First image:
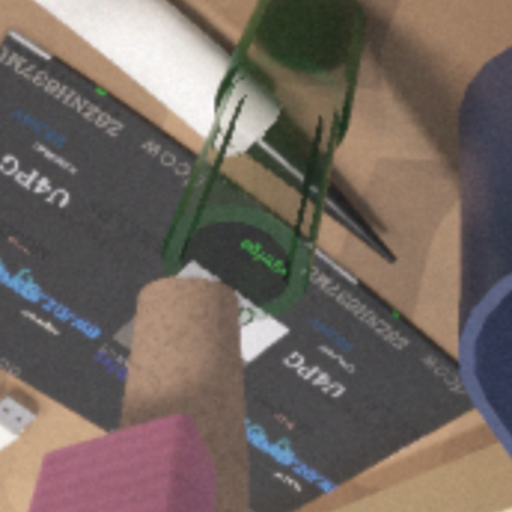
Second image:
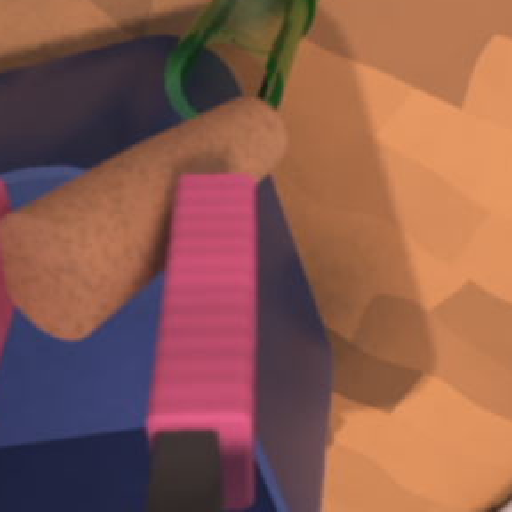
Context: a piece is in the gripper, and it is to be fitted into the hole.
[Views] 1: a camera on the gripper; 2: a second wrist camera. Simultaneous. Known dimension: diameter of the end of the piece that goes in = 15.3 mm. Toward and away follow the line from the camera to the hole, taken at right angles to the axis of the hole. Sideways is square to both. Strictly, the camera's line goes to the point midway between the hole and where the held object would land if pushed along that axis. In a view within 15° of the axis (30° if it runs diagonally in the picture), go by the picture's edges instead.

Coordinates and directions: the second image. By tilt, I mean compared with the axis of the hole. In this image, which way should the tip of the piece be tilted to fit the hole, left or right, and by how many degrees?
Left, 22 degrees
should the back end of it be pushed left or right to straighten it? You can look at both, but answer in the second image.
right
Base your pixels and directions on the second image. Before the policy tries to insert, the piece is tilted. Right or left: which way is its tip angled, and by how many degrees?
Right, 22 degrees
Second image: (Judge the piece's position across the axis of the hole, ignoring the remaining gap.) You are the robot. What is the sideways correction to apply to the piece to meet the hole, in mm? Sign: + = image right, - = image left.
-7.7 mm
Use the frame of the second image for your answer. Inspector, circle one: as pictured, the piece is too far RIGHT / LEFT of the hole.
Right
